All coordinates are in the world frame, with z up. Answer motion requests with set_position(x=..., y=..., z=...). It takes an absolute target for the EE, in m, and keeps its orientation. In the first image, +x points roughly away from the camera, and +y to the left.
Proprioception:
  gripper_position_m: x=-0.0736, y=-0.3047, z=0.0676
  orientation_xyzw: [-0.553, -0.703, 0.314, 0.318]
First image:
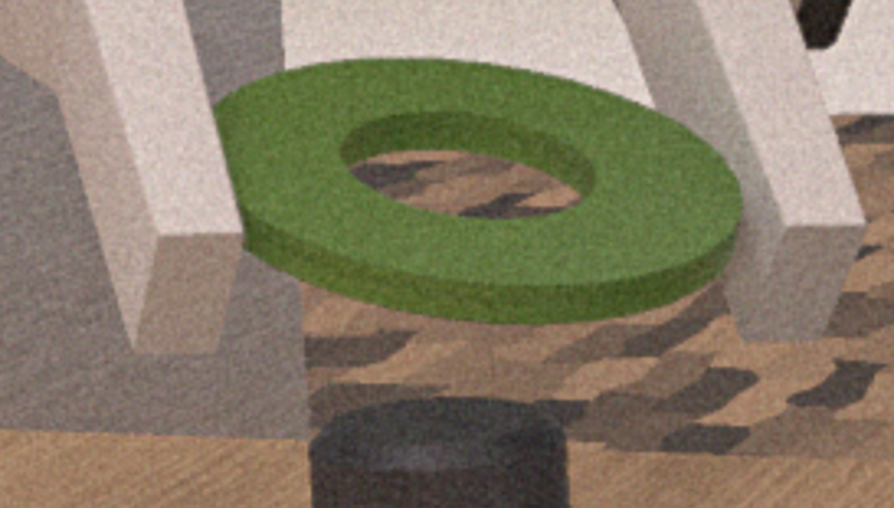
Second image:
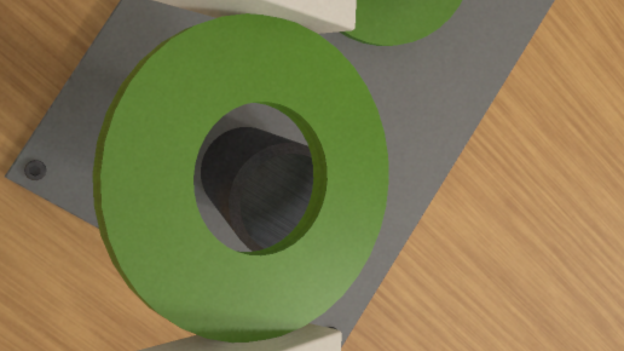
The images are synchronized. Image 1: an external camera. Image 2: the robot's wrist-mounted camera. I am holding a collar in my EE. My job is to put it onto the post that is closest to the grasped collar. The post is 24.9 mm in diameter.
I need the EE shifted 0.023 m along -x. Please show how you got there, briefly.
Now at x=-0.0736, y=-0.3047, z=0.0676
Move by x=-0.0230, y=0.0000, z=0.0000
x: -0.0736 - 0.0230 = -0.0966
y: -0.3047 + 0.0000 = -0.3047
z: 0.0676 + 0.0000 = 0.0676
So: set_position(x=-0.0966, y=-0.3047, z=0.0676)
